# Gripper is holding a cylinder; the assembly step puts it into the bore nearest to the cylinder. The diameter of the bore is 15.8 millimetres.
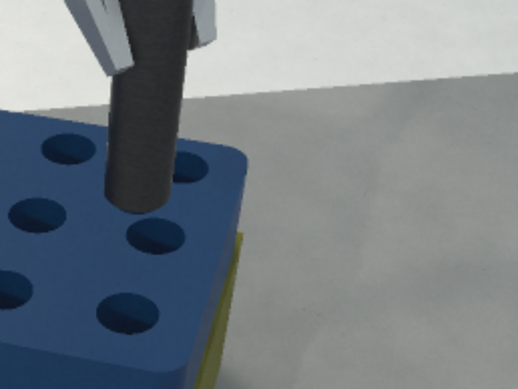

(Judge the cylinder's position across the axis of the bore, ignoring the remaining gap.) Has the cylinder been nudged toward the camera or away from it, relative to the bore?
Away from it
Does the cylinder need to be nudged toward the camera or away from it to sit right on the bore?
Toward it
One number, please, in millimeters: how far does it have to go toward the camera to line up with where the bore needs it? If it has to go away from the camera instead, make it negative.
+3.8 mm
